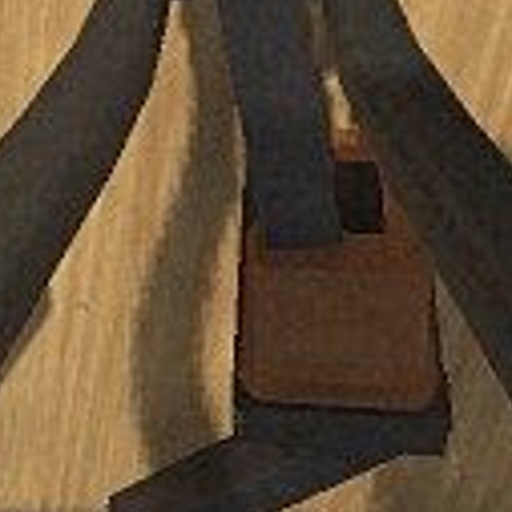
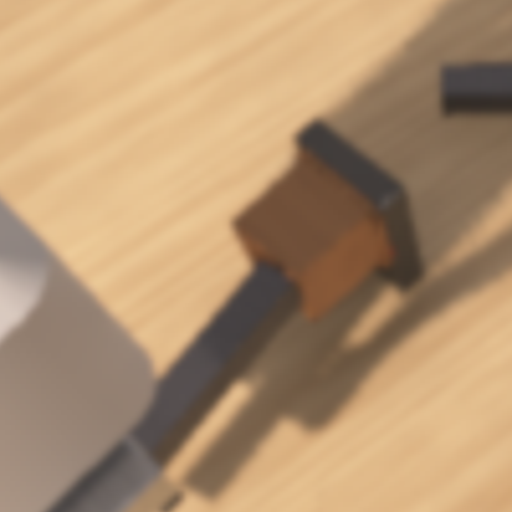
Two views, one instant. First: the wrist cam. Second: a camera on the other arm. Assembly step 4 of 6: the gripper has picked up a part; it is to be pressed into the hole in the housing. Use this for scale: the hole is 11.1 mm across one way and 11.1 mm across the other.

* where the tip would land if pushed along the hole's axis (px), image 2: [284, 278]
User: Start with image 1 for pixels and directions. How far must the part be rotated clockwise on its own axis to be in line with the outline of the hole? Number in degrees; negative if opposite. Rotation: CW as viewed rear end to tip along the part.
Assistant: 3
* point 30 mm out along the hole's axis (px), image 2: [168, 366]
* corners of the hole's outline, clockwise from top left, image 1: [298, 158], [380, 162], [385, 234], [298, 230]
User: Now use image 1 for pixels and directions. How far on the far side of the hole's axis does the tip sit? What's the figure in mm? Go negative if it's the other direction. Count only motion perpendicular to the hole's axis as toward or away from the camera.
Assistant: -3.9
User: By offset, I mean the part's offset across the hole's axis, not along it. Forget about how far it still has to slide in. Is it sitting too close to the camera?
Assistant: Yes
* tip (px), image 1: [303, 212]
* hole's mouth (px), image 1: [340, 195]
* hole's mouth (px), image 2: [273, 272]
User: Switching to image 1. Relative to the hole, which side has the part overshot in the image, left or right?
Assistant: Left
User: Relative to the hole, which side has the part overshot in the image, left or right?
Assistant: Left
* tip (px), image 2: [281, 281]
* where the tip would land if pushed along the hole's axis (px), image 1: [302, 217]
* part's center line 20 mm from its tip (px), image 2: [221, 352]
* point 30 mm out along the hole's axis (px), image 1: [347, 18]
